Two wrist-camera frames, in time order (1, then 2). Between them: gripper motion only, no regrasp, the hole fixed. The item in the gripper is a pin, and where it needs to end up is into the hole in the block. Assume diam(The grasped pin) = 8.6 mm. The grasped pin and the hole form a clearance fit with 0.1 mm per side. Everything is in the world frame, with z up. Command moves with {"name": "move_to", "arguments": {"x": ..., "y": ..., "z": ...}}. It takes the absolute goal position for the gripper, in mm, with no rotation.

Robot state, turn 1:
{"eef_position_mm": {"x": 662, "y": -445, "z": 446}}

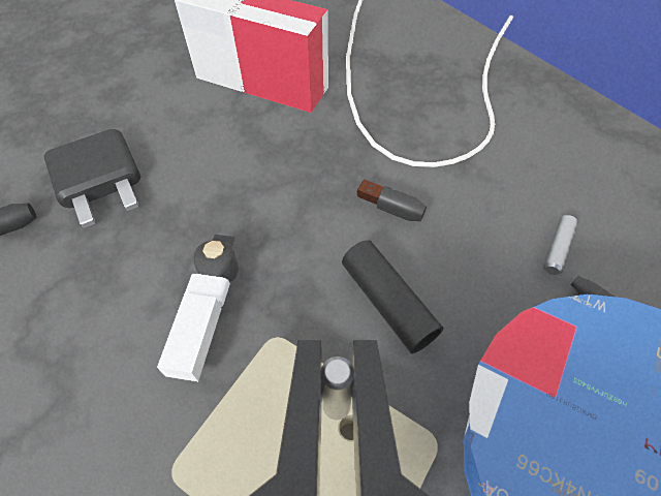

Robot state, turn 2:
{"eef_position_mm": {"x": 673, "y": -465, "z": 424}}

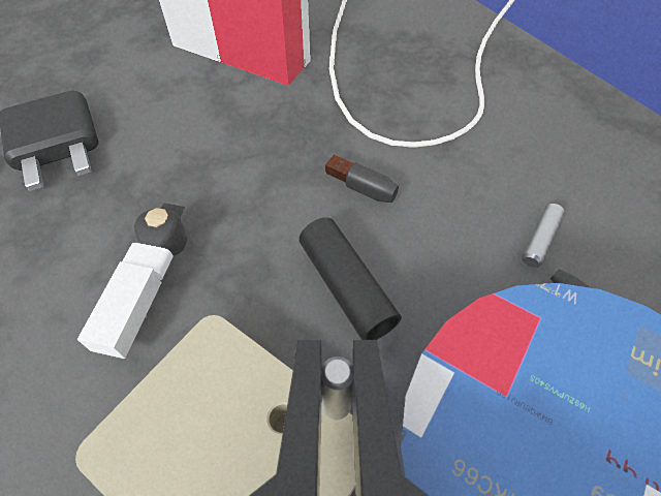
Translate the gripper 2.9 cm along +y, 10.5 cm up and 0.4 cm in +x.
{"name": "move_to", "arguments": {"x": 677, "y": -436, "z": 529}}
